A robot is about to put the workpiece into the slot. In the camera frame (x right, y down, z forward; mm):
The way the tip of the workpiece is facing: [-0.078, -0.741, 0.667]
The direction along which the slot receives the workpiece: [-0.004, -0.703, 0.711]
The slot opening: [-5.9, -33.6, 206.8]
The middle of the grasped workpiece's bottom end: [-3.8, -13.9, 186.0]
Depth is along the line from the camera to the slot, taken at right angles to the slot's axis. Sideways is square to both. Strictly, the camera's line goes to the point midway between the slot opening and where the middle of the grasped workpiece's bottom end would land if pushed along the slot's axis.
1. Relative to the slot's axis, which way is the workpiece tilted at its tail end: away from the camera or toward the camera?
Away
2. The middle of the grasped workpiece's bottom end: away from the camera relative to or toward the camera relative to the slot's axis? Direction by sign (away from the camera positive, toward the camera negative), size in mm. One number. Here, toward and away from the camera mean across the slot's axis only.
-0.6
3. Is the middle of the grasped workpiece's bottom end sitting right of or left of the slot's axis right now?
Right
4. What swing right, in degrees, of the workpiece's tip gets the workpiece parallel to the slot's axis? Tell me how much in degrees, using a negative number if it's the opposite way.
4
